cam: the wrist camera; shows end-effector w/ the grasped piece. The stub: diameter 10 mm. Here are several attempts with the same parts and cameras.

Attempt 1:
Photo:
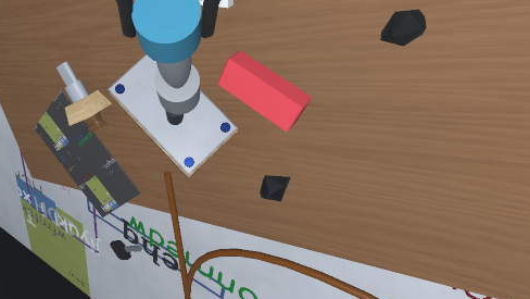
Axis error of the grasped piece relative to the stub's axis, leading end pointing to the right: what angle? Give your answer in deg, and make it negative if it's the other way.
+3
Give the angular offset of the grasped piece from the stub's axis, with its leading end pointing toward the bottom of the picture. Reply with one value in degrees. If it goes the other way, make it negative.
+7
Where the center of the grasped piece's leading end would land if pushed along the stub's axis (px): (179, 109)

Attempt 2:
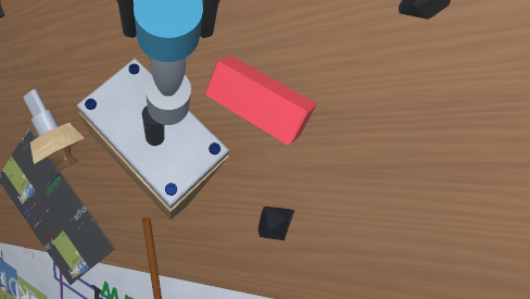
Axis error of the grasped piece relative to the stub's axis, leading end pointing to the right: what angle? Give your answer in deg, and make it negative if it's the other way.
0
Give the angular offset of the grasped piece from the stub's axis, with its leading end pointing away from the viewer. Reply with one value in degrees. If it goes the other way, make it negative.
0
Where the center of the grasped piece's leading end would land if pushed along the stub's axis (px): (168, 105)

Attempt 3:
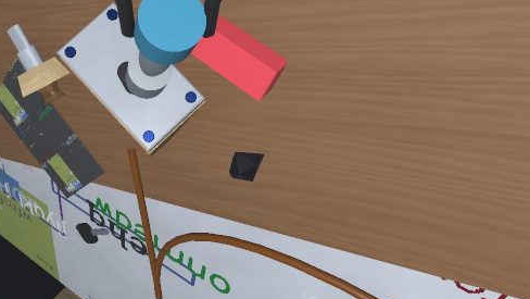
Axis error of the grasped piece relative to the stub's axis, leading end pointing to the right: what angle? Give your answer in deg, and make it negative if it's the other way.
-9
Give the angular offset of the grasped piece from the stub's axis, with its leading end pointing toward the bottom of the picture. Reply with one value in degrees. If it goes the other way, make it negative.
+2
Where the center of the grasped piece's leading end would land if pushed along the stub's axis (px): (146, 79)
